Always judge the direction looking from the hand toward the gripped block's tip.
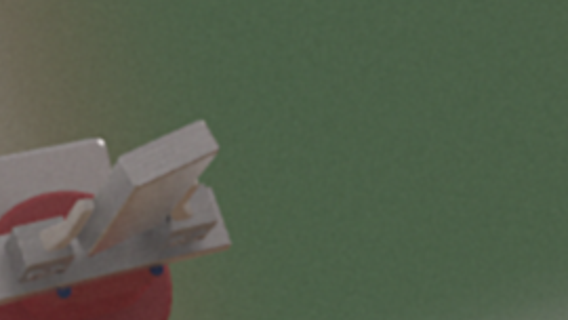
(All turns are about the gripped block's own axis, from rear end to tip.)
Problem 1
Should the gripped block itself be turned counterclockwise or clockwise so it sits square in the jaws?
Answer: counterclockwise

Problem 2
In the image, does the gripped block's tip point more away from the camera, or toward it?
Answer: toward
